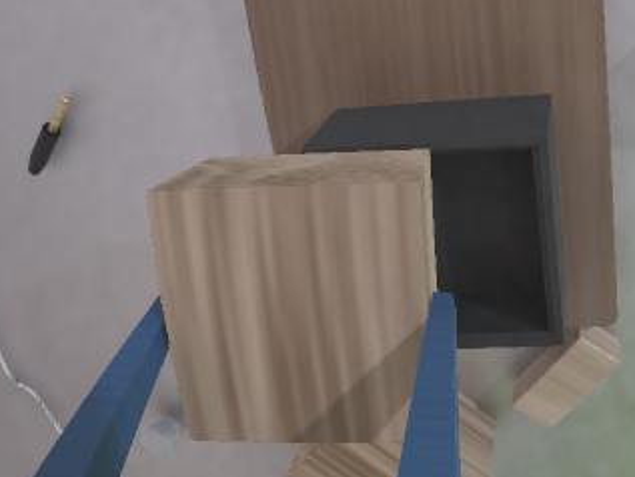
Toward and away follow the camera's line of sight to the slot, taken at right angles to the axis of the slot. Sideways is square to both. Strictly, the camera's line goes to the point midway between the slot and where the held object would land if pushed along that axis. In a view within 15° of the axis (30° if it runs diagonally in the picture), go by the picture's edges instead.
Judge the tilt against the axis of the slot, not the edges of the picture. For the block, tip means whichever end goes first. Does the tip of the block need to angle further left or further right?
Further right
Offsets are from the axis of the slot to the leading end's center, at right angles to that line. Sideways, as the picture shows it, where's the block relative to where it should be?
Too far left
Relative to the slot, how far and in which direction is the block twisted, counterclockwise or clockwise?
It's twisted 4° clockwise.
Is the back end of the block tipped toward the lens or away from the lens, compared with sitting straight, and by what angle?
Toward the lens, 15°
